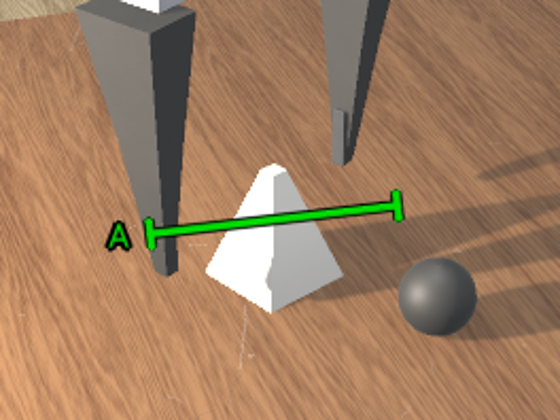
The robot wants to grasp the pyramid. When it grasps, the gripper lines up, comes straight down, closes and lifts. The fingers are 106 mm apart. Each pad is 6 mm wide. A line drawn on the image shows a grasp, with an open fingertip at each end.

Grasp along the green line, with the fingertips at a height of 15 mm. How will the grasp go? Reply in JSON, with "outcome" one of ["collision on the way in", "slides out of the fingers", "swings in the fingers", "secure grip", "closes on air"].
{"outcome": "slides out of the fingers"}
